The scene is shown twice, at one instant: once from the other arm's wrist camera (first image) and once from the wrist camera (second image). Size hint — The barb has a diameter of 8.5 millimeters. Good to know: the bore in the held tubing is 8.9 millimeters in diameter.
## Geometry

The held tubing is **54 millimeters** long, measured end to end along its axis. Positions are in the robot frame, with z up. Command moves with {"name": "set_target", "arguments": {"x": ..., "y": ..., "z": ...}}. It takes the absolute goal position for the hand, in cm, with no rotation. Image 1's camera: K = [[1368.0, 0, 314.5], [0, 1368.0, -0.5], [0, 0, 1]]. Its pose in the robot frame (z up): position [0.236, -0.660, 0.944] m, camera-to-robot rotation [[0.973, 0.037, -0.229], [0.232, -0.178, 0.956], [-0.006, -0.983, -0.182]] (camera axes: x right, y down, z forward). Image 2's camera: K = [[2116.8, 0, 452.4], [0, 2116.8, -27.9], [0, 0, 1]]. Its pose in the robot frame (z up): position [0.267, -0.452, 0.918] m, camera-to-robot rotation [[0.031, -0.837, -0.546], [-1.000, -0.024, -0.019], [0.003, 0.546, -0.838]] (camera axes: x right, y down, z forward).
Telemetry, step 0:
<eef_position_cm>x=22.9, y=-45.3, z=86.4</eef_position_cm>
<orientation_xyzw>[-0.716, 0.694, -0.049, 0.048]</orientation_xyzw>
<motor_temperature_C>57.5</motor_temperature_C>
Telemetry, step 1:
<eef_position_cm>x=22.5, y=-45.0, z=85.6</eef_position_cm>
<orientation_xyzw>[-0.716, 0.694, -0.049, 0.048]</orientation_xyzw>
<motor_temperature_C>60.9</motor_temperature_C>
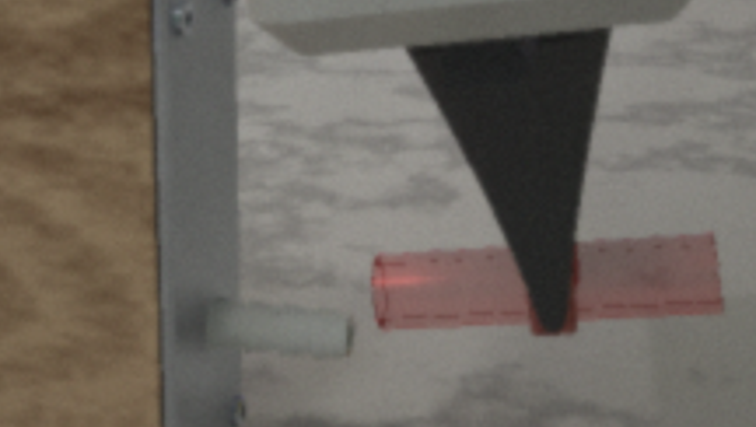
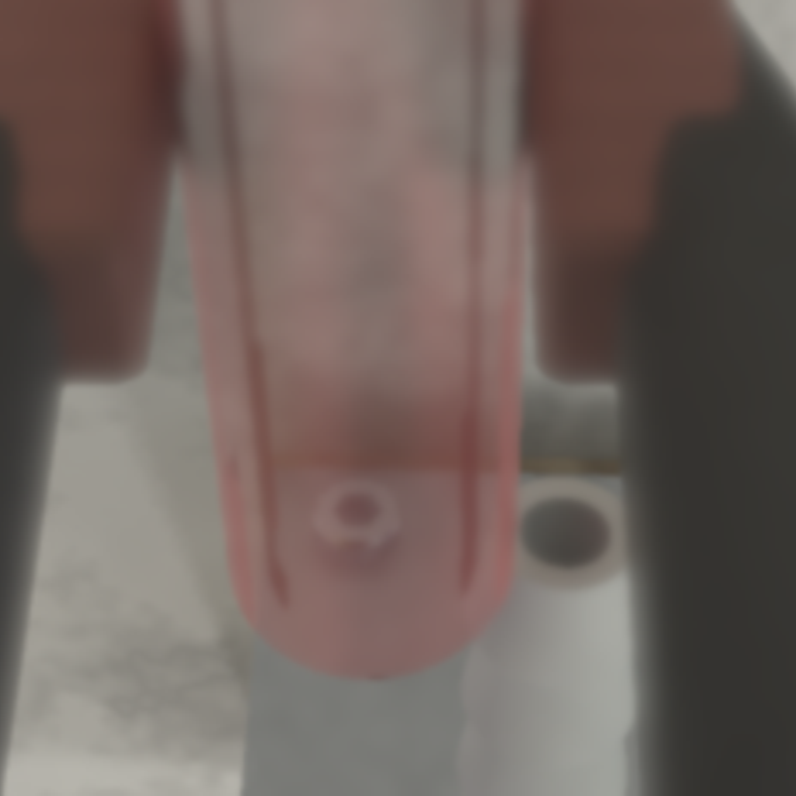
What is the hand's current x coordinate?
22.5
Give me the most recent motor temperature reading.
60.9 C
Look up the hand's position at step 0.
x=22.9, y=-45.3, z=86.4
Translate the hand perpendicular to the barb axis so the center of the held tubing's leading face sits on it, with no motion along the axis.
{"name": "set_target", "arguments": {"x": 22.5, "y": -45.9, "z": 85.2}}
